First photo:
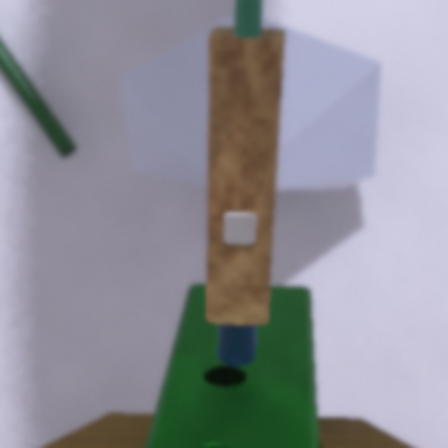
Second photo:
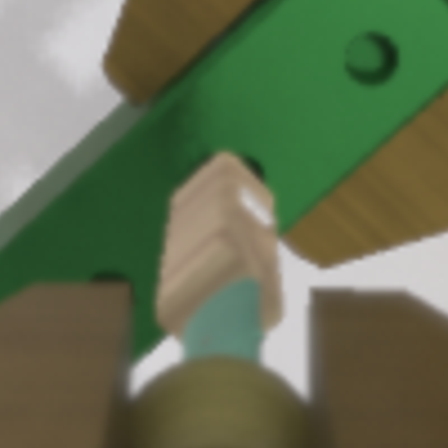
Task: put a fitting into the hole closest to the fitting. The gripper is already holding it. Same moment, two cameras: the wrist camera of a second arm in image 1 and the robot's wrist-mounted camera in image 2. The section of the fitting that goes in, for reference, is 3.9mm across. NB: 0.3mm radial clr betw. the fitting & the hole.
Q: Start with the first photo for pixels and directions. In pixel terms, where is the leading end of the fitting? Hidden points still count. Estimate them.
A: (236, 357)
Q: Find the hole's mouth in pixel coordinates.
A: (225, 375)
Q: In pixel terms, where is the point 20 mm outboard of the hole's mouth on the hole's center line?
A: (225, 189)
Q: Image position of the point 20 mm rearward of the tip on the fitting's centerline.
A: (243, 170)
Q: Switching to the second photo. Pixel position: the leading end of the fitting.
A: (222, 183)
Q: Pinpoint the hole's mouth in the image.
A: (238, 180)
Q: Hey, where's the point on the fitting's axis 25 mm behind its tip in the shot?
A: (221, 277)
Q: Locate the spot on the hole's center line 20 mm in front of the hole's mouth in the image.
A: (240, 258)
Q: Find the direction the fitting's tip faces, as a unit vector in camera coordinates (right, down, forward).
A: [0.03, -0.21, 0.98]
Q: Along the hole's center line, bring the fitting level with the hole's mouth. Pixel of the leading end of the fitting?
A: (222, 177)
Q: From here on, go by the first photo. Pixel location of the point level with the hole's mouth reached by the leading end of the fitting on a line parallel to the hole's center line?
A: (236, 372)
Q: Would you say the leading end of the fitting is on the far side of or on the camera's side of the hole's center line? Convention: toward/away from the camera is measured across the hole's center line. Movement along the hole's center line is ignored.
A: far side
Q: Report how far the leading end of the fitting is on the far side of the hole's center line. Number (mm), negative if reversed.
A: 1
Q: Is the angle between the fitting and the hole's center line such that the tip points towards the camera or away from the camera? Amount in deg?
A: 1 deg away
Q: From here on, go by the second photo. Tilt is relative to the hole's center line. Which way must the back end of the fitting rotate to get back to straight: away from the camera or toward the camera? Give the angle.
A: Away from the camera, 2°
